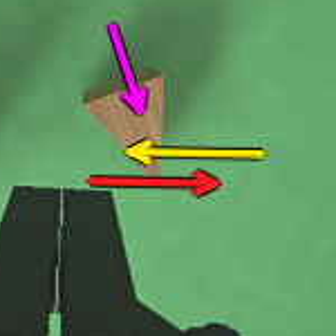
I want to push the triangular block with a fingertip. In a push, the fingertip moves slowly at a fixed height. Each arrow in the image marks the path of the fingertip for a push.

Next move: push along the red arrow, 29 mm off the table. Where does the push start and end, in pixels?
From (91, 181) to (215, 183)

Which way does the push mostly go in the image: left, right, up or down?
right

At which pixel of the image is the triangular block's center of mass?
(131, 114)

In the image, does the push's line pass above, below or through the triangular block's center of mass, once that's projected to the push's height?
Below it

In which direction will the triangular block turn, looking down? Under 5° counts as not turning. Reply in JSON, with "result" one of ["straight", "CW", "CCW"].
{"result": "CCW"}
